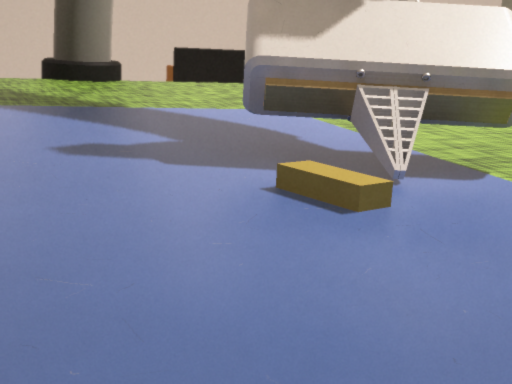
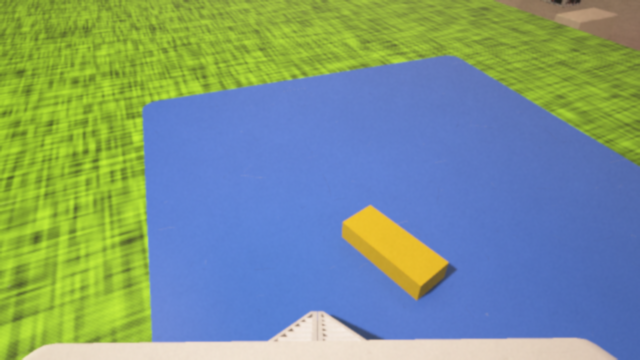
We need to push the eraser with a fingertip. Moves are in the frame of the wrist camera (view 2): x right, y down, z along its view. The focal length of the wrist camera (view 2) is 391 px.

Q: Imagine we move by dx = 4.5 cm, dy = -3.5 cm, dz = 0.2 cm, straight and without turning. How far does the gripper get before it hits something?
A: All the way
